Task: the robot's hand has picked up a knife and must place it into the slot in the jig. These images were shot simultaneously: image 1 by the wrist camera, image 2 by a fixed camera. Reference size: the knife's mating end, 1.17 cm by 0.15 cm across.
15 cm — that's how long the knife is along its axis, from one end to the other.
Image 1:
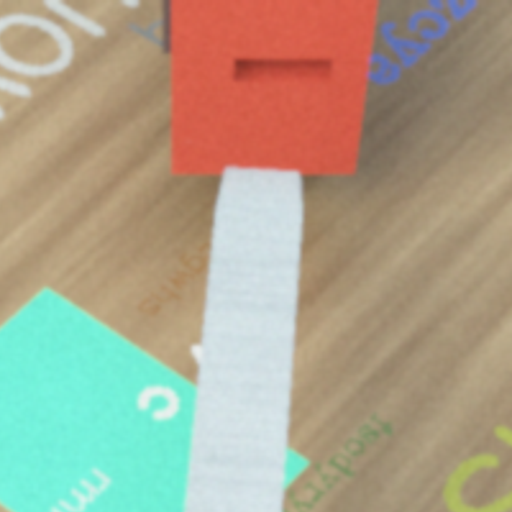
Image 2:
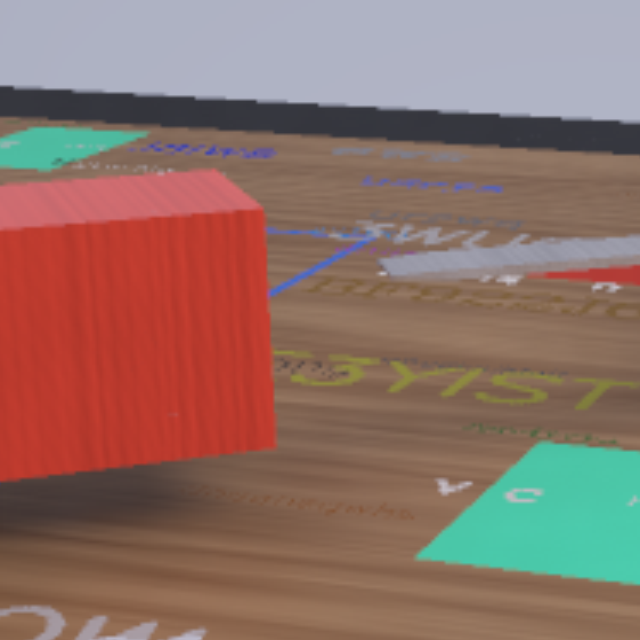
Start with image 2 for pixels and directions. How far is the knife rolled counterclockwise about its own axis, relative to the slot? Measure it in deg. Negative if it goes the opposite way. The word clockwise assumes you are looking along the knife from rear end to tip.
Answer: 0

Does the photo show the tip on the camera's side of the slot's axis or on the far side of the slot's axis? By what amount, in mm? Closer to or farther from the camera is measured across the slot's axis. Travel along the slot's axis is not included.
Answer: 3.5 mm to the camera's side

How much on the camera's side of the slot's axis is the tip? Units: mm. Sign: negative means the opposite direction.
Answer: +3.5

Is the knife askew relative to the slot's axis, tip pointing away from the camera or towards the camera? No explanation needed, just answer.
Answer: away

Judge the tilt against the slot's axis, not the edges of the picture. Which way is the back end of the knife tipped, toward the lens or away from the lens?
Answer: Toward the lens

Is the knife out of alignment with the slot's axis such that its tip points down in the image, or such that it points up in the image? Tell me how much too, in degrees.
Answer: 1 degree up
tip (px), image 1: (262, 171)
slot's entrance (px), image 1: (282, 70)
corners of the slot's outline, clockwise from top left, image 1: (234, 59), (333, 59), (330, 81), (233, 81)
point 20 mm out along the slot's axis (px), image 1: (287, 172)
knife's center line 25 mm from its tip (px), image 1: (250, 310)
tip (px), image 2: (384, 270)
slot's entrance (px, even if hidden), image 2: (240, 280)
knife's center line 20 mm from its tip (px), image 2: (518, 259)
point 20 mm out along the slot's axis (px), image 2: (375, 267)
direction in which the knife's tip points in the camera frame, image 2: [-0.96, 0.11, -0.27]
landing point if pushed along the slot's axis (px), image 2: (246, 283)
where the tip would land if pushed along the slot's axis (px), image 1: (259, 68)

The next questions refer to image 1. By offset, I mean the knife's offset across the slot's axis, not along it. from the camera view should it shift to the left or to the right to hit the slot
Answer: to the right

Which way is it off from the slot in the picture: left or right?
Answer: Left
